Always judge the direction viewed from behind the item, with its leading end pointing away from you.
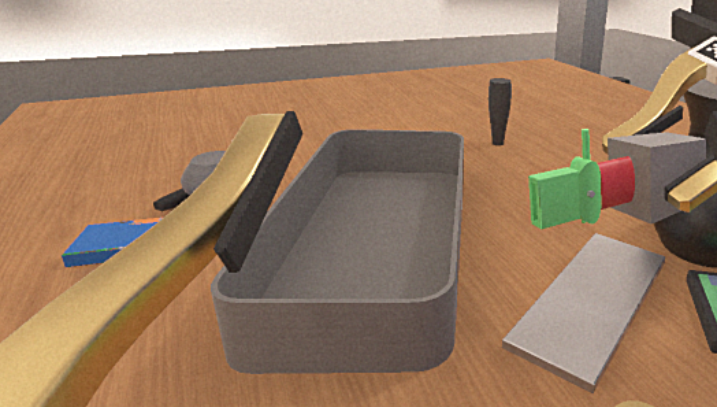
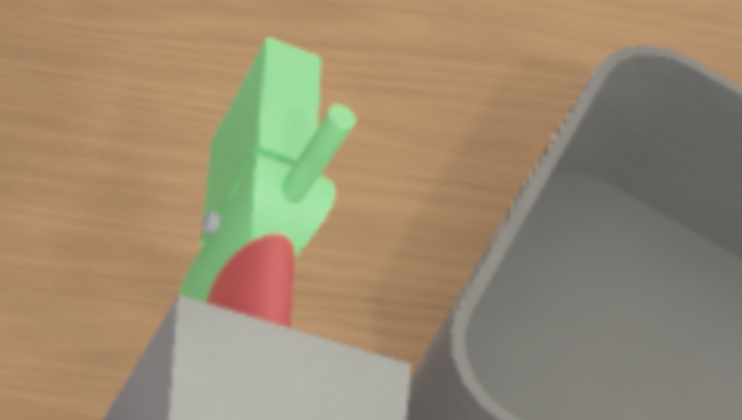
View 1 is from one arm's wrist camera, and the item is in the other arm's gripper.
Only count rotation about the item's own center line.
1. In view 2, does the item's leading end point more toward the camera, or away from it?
away

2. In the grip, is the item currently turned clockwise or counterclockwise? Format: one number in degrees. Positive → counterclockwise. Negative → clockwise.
-22

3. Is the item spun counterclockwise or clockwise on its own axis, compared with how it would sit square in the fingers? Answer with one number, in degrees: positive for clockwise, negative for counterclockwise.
+22
